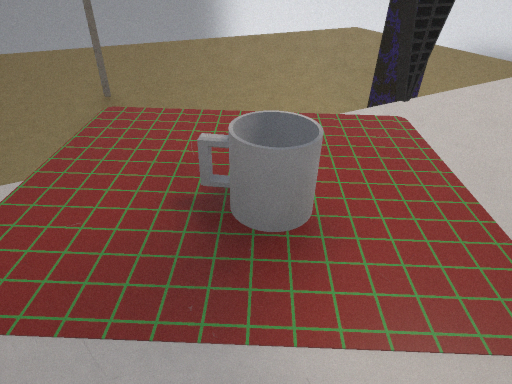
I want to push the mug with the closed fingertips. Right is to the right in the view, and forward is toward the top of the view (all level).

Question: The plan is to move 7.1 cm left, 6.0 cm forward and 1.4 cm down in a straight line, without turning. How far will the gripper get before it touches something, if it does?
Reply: All the way
